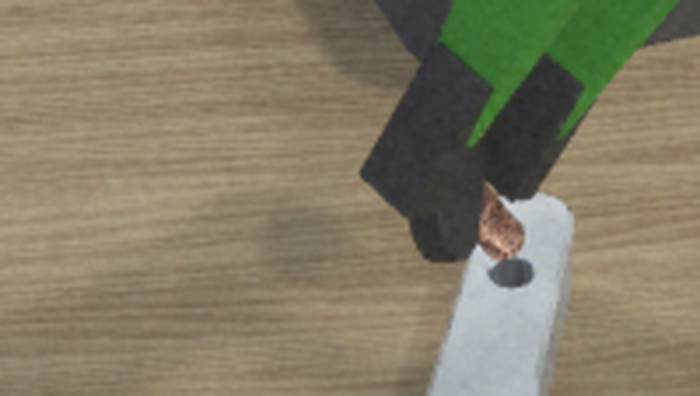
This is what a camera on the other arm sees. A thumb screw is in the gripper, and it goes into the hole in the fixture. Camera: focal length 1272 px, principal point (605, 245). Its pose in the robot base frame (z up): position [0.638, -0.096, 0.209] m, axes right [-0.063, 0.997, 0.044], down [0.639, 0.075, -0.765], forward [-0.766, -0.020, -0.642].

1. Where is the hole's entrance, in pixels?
(511, 272)

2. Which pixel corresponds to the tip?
(504, 239)

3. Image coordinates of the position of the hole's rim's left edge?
(488, 272)

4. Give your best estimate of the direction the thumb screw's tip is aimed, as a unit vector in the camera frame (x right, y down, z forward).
[0.27, 0.35, 0.90]

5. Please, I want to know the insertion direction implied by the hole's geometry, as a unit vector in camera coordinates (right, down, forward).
[-0.04, 0.77, 0.64]

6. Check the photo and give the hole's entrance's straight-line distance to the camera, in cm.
28.6 cm

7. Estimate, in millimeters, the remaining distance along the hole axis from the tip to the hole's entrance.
14.5 mm

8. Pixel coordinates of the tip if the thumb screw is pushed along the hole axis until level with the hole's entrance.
(505, 289)

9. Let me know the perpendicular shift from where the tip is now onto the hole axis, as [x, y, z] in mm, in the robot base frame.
[-6.1, 0.8, 0.0]

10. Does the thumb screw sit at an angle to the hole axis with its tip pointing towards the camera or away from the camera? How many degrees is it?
28.1° away

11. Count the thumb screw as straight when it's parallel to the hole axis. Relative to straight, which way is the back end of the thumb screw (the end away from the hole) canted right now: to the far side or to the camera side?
Camera side

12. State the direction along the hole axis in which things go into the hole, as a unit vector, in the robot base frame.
[0.00, 0.00, -1.00]

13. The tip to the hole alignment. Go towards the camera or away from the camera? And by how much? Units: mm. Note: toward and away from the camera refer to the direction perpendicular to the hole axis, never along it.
5.9 mm away

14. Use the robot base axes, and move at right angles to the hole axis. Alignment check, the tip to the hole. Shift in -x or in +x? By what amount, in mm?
6.1 mm -x

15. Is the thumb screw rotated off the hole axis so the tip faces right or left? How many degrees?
19.8° right

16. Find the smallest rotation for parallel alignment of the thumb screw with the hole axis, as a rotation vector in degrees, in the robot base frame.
[-17, -29, 0]
